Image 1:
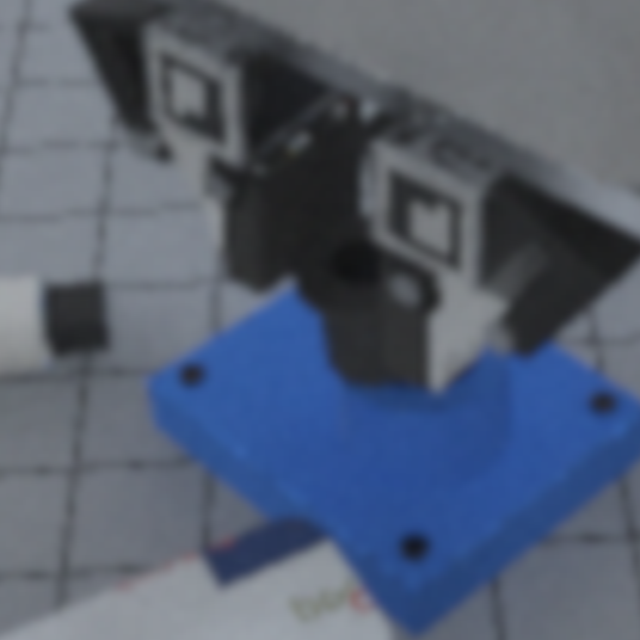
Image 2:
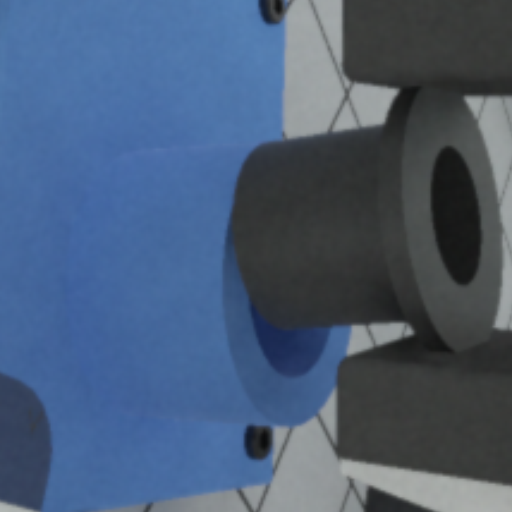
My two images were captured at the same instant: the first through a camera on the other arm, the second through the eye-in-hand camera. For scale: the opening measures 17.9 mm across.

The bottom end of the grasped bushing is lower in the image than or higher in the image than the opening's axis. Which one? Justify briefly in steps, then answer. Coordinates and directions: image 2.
Leading end at (281, 235), opening at (295, 282)
Gap along the axis ≈ 0.8 mm
Pushed straight in, it lands at (273, 235)
Its miss has a component of 47.1 px toward the top of the picture
Scale that way ≈ 10.78 px/mm
Offset = 47.1 / 10.78 = 4.4 mm
=> Higher

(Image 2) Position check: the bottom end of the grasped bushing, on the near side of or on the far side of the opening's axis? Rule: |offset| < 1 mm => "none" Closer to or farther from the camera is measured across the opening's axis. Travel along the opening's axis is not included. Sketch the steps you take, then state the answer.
Image 2: leading end at (281, 235), opening at (295, 282)
Image 1: leading end at (381, 348), opening at (421, 349)
Let g be the gap along the axis, d the offset away from image 2's camera, and s the offset downward in image 2
s ≈ -4.4 mm
In image 2 it looks -1.3 mm out along the axis: 0.89 g + 0.46 d + 0.01 s = -1.3
In image 1 it looks -6.1 mm across the axis (right is positive): 0.68 d + 0.74 s = -6.1
Solving: g = 0.8 mm, d = -4.2 mm
=> Near side

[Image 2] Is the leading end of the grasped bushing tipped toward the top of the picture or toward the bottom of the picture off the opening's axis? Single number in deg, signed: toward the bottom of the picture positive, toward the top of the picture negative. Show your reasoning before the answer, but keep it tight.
Leading end at (281, 235)
10 mm back along its center line: (381, 223)
If it were straight, that would be at (382, 232)
The difference has a component of 8.8 px toward the top of the picture
At about 11.52 px/mm, that's 8.8 / 11.52 = 0.8 mm
Its tail end leans asin(0.8 / 10) = 5° that way, so its leading end points toward the bottom of the picture
=> 5

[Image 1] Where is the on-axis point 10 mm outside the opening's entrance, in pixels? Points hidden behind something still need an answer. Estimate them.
(419, 300)

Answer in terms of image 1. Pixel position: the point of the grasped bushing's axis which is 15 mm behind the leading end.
(370, 271)

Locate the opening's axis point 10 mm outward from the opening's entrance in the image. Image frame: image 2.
(394, 282)

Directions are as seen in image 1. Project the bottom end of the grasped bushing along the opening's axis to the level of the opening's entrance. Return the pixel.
(381, 352)

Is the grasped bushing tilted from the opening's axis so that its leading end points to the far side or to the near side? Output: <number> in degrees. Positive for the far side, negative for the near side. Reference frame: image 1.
-3

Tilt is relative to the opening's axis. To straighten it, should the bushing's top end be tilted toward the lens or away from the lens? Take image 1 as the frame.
Toward the lens, 3 degrees.
